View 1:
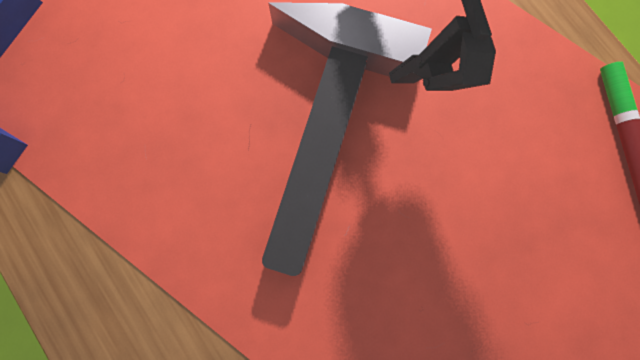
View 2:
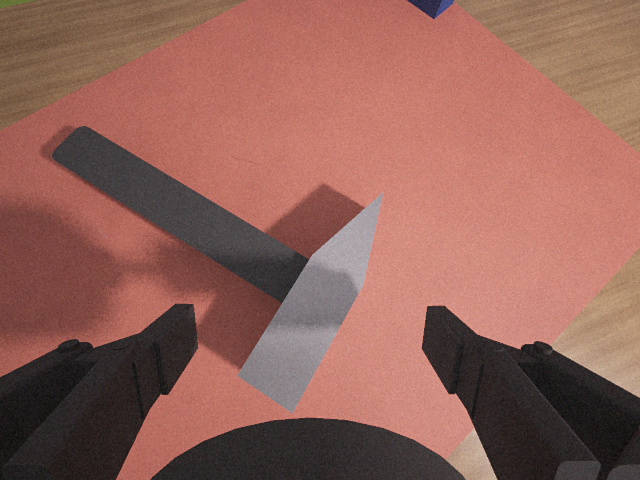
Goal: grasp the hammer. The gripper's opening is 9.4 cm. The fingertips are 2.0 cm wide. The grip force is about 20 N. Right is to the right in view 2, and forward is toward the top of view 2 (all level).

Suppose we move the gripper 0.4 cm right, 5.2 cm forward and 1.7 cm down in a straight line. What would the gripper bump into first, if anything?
Nothing
